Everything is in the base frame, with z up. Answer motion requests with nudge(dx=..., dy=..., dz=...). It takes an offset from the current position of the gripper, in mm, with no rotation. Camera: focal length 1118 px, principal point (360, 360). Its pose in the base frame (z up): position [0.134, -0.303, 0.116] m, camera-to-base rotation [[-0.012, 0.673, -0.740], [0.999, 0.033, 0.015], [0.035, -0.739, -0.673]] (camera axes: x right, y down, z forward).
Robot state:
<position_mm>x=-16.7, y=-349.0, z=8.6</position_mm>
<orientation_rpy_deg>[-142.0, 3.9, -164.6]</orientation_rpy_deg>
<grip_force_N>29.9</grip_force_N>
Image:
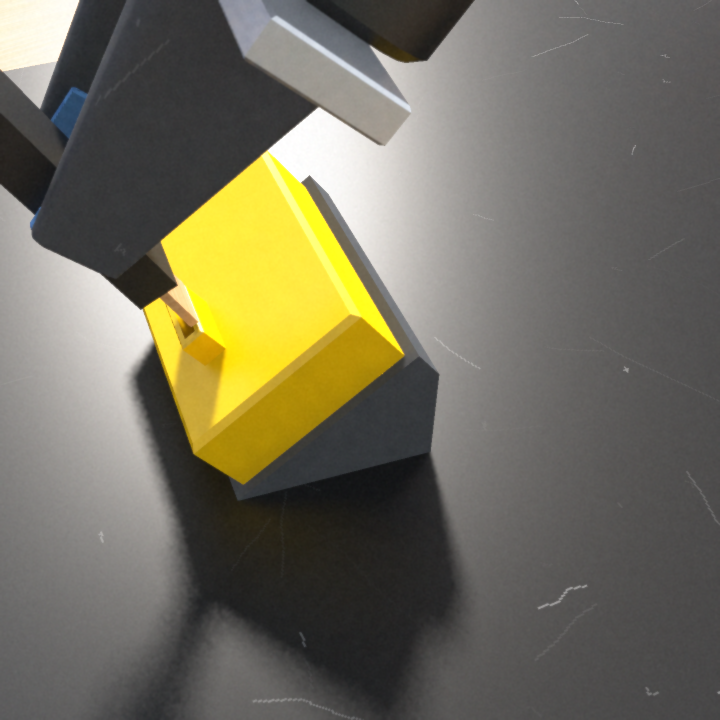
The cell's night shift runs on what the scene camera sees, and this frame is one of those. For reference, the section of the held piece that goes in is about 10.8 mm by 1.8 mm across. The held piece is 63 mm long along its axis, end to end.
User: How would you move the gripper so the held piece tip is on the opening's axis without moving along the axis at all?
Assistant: nudge(dx=1.0, dy=-1.5, dz=-1.3)

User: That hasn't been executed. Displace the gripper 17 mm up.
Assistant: nudge(dx=0.0, dy=0.0, dz=17.0)
